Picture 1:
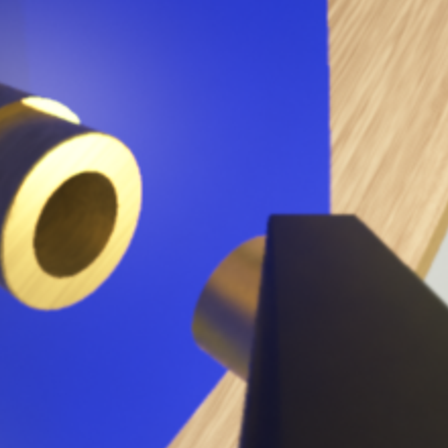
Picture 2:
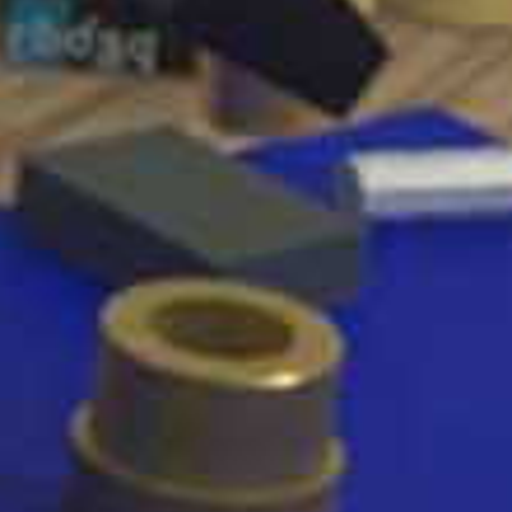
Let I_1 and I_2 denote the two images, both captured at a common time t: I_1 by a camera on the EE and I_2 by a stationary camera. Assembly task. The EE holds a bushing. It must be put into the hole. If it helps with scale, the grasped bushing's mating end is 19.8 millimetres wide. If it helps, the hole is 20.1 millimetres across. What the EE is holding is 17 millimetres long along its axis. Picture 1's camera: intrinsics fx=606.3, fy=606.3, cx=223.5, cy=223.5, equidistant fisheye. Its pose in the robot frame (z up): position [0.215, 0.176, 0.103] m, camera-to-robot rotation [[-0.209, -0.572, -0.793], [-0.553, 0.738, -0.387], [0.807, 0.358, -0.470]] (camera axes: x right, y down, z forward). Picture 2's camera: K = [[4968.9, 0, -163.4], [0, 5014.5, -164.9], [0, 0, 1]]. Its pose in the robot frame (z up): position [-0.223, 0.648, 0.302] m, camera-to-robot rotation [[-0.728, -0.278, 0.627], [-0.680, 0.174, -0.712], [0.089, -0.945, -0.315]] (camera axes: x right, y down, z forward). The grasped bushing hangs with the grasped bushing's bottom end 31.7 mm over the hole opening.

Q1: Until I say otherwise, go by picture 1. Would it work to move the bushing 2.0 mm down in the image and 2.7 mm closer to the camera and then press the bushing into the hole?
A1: Not yet. Tilt the bushing's back end 7 degrees up in the image and 6 degrees farther from the camera, pivoting on its leading end. Then make that move, and slide it straight in.
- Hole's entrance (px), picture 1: (78, 225)
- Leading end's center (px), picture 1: (240, 295)
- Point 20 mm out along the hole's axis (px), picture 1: (165, 271)
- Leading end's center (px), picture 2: (273, 107)
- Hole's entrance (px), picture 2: (221, 329)
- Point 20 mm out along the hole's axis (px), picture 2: (238, 189)
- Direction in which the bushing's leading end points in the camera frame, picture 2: [0.05, 0.92, 0.38]
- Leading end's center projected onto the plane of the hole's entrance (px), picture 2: (245, 328)
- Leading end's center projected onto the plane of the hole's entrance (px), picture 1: (92, 219)
